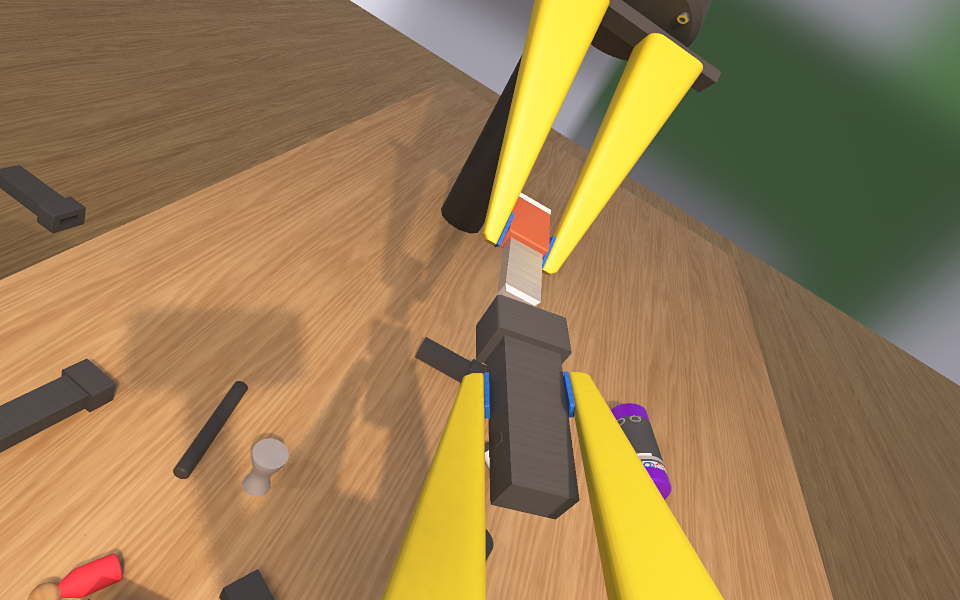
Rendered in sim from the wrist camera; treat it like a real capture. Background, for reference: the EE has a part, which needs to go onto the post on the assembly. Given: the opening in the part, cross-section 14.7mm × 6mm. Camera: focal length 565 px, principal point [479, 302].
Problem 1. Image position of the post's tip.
[518, 300]
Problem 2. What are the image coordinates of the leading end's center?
[520, 322]
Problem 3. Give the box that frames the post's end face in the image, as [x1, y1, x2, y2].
[502, 290, 534, 310]
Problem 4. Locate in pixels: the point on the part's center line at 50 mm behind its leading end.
[531, 457]
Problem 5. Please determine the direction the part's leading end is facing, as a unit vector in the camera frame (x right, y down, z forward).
[0.00, -0.69, 0.72]
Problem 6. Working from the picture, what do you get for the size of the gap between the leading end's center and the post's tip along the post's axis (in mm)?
13.2 mm
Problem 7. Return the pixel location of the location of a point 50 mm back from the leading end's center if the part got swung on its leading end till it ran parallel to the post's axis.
[510, 450]
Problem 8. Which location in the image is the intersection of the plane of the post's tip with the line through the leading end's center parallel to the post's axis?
[522, 296]
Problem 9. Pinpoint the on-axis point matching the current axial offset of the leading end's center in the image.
[516, 326]
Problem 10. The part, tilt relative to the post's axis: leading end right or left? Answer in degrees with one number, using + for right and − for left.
-6
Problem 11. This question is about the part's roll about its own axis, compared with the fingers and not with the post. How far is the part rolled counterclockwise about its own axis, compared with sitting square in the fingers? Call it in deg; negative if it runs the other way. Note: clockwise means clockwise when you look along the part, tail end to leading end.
-27
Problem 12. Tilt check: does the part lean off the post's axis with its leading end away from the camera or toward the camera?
toward
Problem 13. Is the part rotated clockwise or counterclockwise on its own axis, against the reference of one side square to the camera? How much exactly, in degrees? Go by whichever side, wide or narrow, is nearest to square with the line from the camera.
clockwise, 32°
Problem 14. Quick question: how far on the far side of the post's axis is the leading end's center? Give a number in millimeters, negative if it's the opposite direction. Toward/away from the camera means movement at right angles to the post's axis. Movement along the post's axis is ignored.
-2.1
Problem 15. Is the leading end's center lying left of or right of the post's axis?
right
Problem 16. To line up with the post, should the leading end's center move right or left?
left
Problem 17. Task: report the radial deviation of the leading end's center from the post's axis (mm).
2.5 mm
